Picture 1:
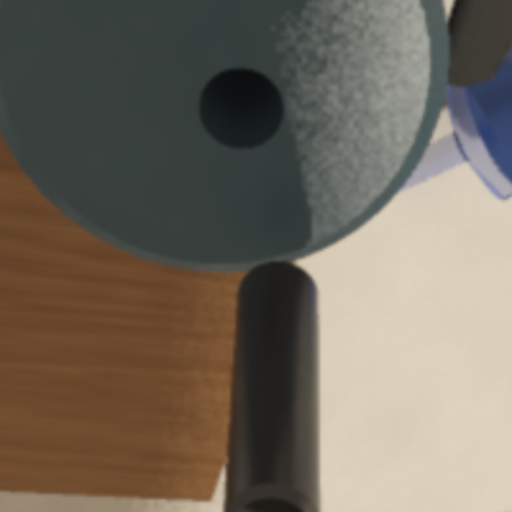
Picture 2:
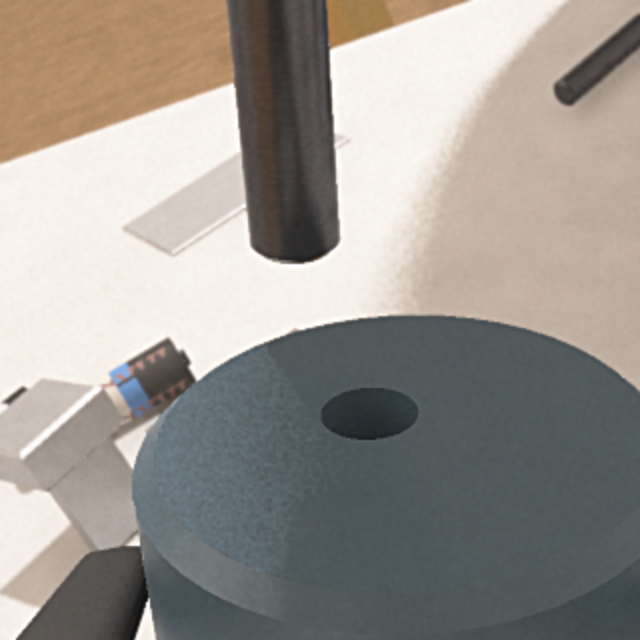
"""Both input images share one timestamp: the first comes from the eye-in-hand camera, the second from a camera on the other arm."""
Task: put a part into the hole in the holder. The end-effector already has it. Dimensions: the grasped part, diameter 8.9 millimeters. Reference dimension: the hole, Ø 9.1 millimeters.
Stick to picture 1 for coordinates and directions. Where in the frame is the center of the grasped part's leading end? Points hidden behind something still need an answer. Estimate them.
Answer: (278, 293)
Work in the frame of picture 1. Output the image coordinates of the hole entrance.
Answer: (241, 109)
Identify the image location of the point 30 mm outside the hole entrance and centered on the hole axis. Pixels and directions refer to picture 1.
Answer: (231, 239)
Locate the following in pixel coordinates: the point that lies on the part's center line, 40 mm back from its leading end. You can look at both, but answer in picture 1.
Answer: (272, 507)
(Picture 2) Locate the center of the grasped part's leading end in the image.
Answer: (295, 248)
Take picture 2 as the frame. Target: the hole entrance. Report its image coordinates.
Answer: (369, 413)
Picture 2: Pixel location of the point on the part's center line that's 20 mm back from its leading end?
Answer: (280, 47)
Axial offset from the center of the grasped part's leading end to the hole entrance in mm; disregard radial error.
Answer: 9.3 mm
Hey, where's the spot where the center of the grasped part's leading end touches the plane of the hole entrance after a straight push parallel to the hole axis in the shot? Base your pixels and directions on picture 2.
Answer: (302, 331)
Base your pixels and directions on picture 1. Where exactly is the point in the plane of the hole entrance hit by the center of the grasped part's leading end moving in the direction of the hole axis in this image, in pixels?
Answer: (279, 253)
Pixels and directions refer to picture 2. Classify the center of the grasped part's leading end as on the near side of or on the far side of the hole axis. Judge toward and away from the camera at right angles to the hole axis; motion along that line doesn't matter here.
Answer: Far side
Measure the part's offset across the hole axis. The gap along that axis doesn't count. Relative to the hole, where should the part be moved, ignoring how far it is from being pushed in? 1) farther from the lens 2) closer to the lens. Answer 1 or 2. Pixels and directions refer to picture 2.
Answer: 2
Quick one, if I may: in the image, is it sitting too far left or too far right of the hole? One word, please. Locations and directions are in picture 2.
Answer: left
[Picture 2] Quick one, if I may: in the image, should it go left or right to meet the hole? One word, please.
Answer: right
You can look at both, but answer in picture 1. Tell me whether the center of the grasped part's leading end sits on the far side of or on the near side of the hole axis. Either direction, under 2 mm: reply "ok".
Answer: Far side
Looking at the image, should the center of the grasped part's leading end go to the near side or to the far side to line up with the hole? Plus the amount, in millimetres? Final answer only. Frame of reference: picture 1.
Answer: Near side, 16.7 mm
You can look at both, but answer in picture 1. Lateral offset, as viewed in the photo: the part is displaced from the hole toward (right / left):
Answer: Right
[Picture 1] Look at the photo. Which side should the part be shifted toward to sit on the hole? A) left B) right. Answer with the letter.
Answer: A
